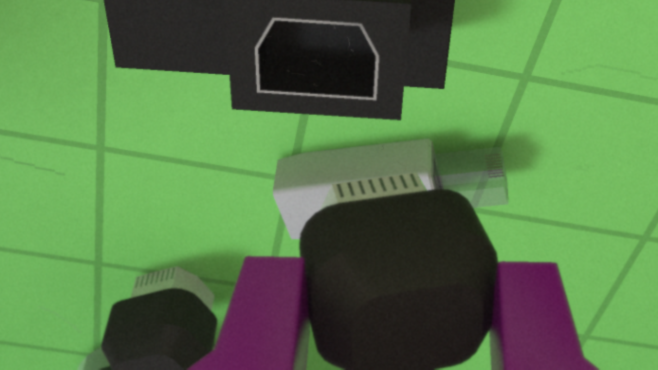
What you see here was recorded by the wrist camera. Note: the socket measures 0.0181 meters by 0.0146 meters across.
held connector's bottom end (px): (375, 218)
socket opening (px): (317, 59)
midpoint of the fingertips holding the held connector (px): (400, 296)
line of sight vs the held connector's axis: 35.8°
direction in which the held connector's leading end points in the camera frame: [-0.23, -0.46, 0.85]
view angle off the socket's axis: 41.5°
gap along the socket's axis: 23 mm
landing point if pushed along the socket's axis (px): (382, 111)
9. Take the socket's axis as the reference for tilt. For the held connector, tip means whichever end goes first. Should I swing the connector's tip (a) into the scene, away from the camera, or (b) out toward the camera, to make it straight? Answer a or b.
b
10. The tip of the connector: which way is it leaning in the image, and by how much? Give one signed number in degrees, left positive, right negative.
13.0°
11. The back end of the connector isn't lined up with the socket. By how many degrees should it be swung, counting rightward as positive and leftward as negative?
-13.0°
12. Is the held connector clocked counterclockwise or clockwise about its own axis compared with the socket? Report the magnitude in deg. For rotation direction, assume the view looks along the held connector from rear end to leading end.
counterclockwise, 3.0°
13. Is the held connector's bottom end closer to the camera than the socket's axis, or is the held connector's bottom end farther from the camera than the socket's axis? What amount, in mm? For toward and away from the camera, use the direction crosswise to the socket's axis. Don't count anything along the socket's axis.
farther, 10 mm
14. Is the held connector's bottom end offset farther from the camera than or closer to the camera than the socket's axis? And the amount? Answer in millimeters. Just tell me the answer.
farther, 10 mm
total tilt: 21.4°
